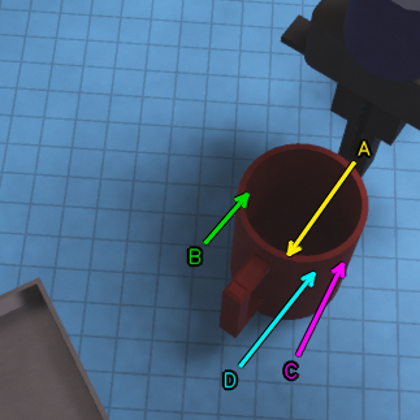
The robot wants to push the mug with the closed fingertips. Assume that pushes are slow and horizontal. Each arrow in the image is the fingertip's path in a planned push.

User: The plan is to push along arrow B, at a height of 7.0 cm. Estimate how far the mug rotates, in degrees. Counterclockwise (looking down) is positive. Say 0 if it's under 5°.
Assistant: -27
